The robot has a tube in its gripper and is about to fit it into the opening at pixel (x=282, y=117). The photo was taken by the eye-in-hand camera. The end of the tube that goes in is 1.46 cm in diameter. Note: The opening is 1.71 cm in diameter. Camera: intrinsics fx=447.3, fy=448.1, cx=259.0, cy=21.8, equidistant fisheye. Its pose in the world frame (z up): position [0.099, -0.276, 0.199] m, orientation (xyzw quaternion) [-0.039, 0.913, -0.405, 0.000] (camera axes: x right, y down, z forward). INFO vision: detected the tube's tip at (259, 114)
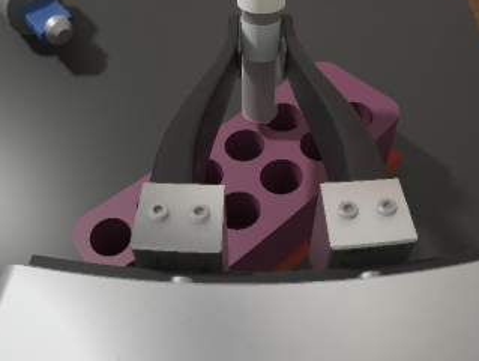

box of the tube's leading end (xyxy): [244, 104, 274, 124]
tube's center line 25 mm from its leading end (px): (260, 65)
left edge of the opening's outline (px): (263, 118)
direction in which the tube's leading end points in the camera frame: [-0.01, 0.88, 0.47]
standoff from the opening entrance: 6.9 mm
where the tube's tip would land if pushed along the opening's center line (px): (260, 124)

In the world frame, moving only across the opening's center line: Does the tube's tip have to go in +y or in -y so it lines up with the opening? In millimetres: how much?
4.7 mm -y

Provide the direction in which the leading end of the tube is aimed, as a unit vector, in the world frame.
[-0.04, 0.25, -0.97]

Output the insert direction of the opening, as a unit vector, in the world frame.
[-0.10, 0.09, -0.99]

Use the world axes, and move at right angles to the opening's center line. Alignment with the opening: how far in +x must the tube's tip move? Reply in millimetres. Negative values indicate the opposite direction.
-9.5

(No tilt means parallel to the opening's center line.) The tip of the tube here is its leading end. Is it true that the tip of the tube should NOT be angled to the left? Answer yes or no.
yes

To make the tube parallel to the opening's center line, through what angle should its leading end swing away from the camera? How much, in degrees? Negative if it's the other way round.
8.6

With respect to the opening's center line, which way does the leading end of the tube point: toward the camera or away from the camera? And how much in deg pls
8.6° toward

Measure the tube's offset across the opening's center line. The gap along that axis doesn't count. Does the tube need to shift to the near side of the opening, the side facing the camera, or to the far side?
far

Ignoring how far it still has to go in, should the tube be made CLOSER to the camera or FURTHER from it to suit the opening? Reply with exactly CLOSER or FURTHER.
FURTHER
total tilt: 9.5°
